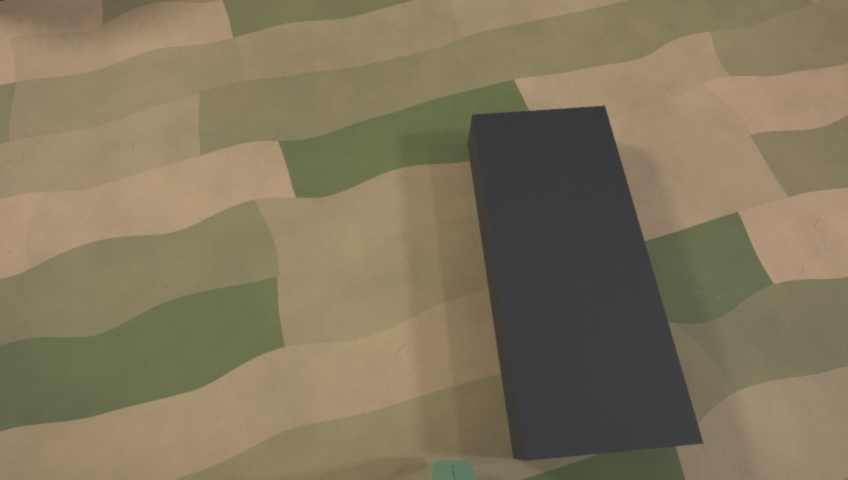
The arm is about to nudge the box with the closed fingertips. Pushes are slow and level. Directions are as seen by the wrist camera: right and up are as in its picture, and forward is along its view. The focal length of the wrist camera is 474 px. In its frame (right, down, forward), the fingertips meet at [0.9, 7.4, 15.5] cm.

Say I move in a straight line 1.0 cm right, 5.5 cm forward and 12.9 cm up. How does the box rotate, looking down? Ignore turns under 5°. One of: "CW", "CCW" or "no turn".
no turn
